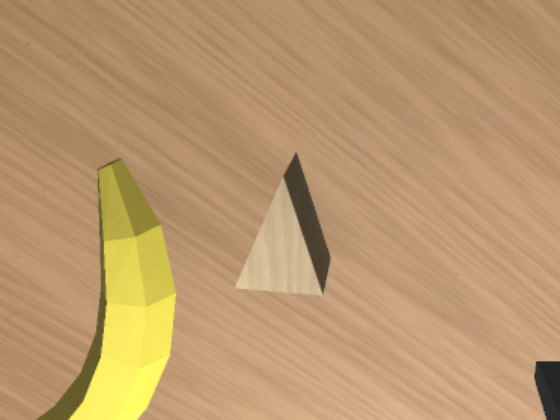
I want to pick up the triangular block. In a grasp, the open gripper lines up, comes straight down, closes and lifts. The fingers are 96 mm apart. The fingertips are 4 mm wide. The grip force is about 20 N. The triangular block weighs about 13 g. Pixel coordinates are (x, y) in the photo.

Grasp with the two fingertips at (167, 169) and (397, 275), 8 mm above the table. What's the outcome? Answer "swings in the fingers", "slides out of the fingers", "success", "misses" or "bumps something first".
success
